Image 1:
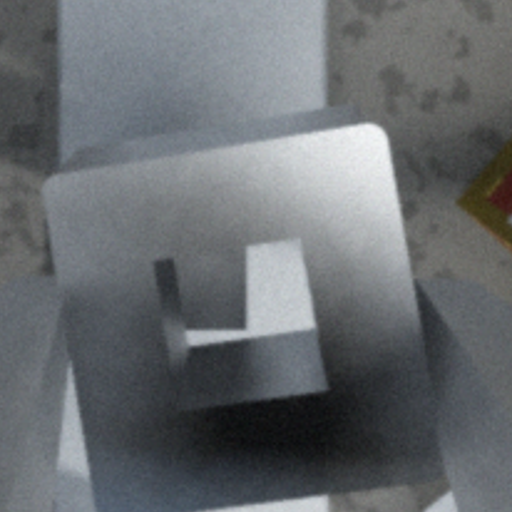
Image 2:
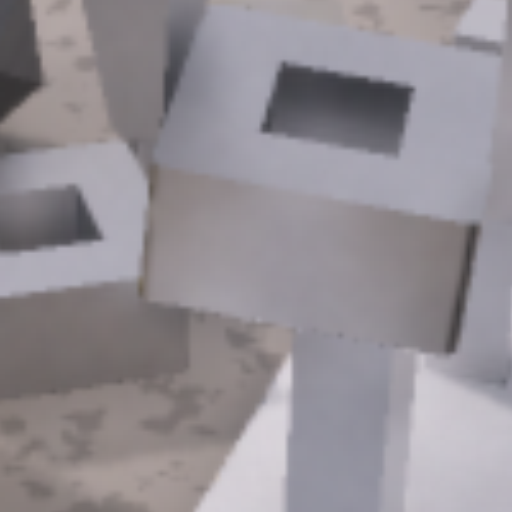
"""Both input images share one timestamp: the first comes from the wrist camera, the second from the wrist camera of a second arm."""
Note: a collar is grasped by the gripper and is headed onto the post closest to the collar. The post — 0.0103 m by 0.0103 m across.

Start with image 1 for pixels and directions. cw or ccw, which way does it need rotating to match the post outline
cw
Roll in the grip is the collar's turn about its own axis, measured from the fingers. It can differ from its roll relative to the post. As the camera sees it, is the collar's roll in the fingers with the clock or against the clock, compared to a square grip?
against the clock
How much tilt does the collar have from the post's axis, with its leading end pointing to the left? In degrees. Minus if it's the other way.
-4
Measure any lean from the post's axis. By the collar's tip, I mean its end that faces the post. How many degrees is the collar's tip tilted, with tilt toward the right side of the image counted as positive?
4°
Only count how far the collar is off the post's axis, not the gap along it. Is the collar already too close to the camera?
Yes
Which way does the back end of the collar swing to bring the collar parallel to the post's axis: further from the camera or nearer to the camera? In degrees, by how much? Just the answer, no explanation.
1 degree further
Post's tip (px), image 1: (199, 282)
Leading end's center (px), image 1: (240, 273)
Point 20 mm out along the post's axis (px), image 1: (207, 353)
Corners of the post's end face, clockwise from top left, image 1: (151, 233), (247, 234), (247, 330), (151, 330)
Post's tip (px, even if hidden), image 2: (361, 273)
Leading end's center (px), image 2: (318, 241)
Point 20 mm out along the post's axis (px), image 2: (374, 98)
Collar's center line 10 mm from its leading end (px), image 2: (331, 155)
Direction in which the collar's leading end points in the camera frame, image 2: [-0.12, 0.78, 0.61]
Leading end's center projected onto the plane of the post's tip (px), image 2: (315, 276)
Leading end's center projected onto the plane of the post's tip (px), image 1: (237, 261)
